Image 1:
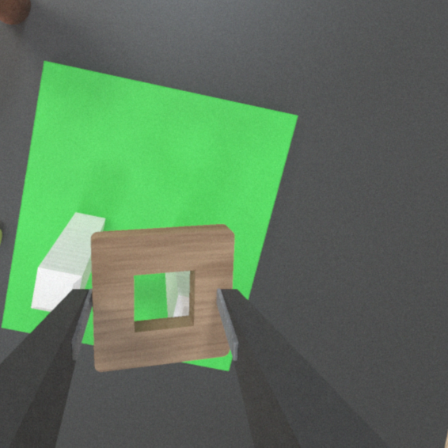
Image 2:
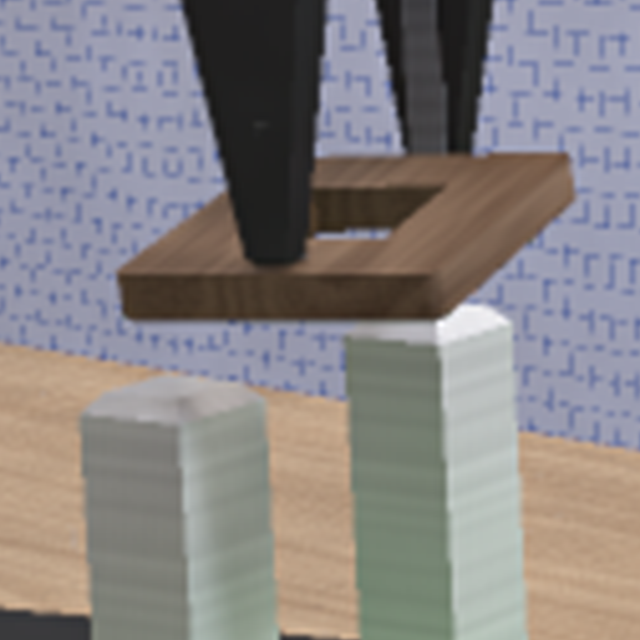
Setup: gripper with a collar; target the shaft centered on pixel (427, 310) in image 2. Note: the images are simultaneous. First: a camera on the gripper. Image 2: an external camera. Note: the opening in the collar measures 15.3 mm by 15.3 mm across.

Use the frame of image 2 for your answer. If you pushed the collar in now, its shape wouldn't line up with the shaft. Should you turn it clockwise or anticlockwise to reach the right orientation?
Turn it clockwise.

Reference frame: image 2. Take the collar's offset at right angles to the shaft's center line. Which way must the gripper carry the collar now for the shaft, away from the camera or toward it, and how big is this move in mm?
Away from the camera, 30.7 mm.

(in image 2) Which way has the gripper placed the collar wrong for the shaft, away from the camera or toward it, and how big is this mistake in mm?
Toward the camera, 30.7 mm.

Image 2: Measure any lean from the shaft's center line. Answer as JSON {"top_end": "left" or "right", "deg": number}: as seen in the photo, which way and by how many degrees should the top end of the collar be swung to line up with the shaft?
{"top_end": "right", "deg": 6}

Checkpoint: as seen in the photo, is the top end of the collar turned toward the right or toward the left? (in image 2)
left

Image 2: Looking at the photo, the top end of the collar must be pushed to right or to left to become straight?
right

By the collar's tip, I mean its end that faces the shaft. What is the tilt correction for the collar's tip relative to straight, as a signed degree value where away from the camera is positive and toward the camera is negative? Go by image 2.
-9°

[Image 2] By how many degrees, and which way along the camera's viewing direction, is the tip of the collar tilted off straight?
9° away from the camera

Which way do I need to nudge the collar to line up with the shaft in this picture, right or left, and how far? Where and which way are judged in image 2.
Right, 7.2 mm

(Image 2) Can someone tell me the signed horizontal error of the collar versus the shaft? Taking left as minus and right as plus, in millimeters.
-7.2 mm

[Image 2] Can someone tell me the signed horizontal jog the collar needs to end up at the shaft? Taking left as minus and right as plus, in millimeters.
+7.2 mm
